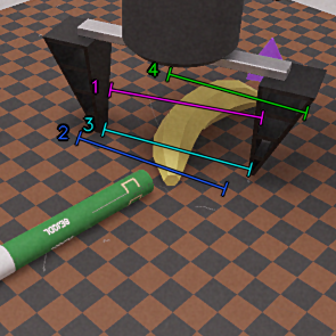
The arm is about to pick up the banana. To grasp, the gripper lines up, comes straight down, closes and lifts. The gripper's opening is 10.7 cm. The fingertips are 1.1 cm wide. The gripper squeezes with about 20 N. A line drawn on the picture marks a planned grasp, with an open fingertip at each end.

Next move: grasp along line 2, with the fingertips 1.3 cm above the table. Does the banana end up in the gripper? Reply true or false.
false
